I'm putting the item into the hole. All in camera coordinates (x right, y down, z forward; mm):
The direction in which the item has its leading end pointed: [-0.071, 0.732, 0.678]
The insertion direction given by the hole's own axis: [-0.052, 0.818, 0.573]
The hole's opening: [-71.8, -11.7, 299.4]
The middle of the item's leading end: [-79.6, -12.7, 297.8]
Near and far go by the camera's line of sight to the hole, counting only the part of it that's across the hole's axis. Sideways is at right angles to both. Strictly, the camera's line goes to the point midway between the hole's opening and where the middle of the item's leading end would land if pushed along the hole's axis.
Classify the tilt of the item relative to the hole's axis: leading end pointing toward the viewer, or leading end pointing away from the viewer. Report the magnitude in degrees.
Away, 8°
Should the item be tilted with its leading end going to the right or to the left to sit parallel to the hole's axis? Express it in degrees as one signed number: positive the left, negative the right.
+1
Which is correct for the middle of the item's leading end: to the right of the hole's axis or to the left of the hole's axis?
Left
